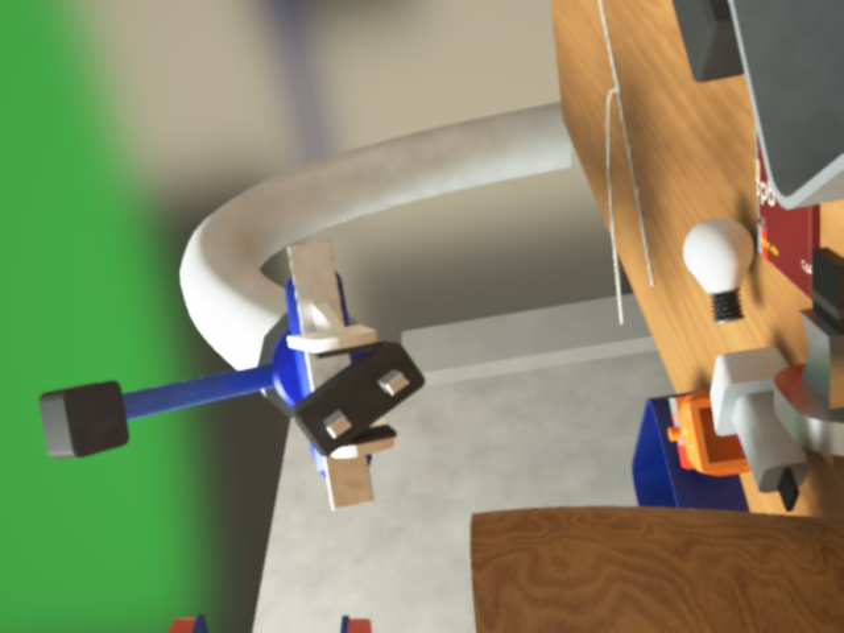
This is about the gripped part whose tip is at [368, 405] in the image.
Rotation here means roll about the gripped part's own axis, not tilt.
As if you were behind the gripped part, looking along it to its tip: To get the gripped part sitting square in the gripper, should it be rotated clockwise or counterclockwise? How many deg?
Counterclockwise, 25.9°

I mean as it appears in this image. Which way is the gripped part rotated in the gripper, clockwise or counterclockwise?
Counterclockwise

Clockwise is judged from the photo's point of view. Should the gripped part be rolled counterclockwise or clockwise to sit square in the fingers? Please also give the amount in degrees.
Clockwise, 25.9°

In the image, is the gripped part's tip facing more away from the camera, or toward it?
Toward
